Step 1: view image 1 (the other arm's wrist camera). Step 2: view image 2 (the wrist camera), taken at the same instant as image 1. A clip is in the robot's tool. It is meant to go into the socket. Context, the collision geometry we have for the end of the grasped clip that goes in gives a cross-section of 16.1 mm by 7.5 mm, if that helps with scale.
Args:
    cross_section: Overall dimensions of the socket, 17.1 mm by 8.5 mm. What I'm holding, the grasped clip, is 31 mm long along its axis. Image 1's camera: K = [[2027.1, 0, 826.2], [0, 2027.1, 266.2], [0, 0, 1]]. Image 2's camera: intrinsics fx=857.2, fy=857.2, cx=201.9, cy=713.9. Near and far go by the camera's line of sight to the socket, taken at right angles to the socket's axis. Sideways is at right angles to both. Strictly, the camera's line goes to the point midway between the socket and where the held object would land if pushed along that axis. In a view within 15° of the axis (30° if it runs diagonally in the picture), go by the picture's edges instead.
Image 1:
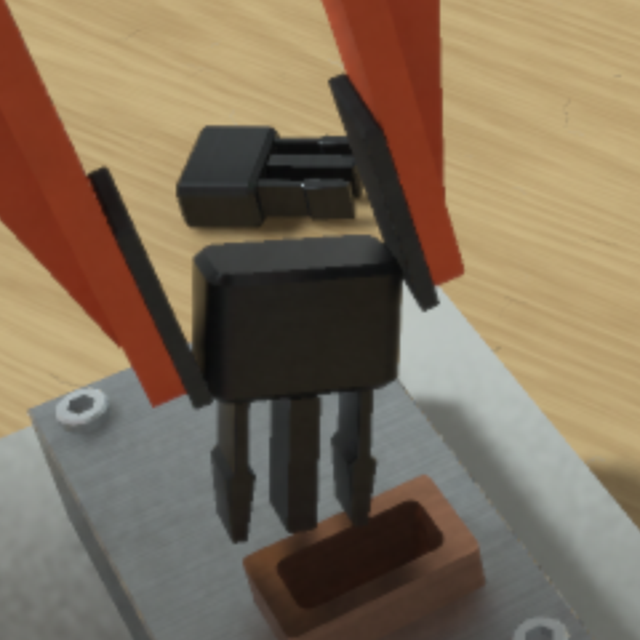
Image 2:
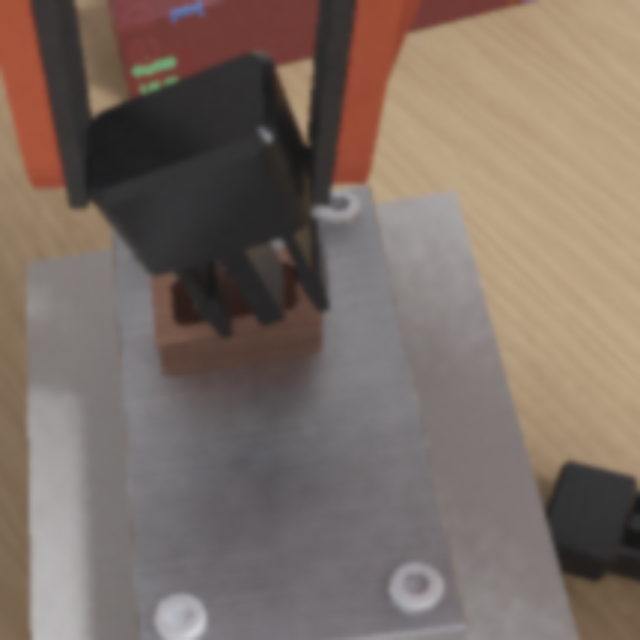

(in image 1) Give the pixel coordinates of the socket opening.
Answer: [360, 553]

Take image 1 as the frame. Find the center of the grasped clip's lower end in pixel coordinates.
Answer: [292, 518]

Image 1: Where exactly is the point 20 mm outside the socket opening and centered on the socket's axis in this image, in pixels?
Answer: [327, 422]

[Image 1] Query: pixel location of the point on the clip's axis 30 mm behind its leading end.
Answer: [299, 258]

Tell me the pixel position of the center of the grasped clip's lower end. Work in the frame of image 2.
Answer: [273, 297]

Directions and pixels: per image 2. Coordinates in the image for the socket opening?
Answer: [234, 293]

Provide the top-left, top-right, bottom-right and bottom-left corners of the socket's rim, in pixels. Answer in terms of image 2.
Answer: [169, 280], [293, 260], [301, 307], [173, 327]

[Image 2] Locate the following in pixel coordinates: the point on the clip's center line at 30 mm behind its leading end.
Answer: [174, 127]

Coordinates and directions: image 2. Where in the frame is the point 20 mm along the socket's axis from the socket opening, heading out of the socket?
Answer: [219, 150]

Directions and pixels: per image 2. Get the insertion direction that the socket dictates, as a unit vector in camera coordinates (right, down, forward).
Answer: [0.12, 0.35, 0.93]

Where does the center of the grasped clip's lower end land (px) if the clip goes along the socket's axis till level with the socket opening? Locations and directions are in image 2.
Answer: [274, 319]

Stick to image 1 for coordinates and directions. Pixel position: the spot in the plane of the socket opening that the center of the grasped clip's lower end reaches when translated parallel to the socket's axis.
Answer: [298, 540]

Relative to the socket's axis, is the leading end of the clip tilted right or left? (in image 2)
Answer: Right

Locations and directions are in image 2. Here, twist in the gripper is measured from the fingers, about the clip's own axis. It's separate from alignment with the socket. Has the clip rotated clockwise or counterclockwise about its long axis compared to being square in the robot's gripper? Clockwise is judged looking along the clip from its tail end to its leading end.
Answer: Counterclockwise

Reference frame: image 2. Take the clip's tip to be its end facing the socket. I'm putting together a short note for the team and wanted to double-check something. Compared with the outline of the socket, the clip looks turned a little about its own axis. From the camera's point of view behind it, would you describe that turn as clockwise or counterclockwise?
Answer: Clockwise

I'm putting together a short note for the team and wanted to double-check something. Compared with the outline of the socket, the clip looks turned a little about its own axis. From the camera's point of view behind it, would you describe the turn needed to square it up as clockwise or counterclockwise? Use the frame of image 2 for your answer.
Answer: Counterclockwise

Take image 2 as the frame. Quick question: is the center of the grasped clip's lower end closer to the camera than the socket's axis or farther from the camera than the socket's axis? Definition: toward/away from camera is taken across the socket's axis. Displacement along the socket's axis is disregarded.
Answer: Closer

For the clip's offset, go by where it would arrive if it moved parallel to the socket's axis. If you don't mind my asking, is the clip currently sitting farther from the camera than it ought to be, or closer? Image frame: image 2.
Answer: closer

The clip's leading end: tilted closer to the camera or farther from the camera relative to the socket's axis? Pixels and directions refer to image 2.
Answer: Farther

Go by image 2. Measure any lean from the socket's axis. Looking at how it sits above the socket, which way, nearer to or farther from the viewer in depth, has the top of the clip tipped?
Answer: Toward the viewer

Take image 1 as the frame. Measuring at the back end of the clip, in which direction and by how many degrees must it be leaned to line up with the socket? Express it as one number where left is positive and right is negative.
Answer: +14°

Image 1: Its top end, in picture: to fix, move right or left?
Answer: left

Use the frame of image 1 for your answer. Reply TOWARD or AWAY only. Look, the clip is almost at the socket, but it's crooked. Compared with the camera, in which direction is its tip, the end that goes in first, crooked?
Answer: TOWARD

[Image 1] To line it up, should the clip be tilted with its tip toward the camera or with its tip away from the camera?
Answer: Tilt it 16° with its tip away from the camera.
